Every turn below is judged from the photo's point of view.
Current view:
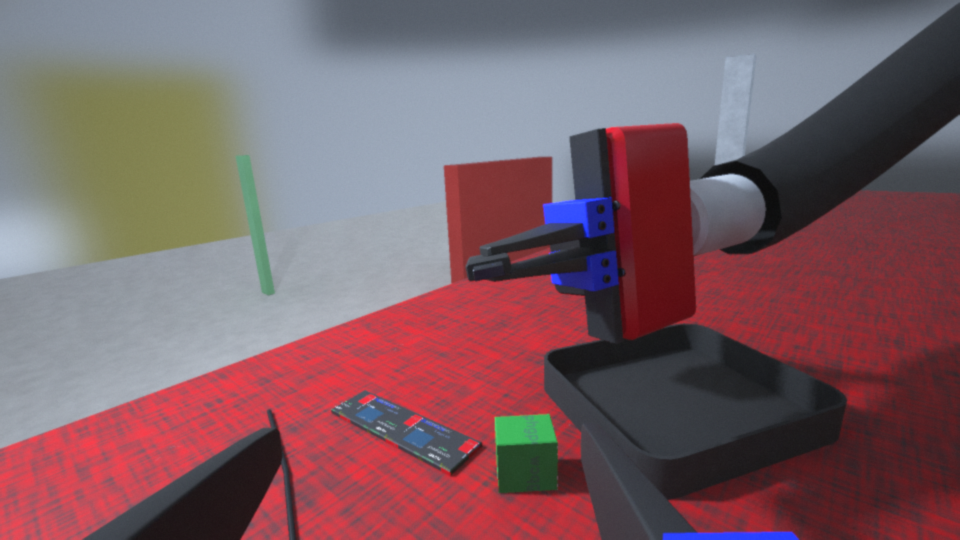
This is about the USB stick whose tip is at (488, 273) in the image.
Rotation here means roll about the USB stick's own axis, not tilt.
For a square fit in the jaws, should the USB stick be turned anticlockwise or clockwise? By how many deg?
4.1° clockwise
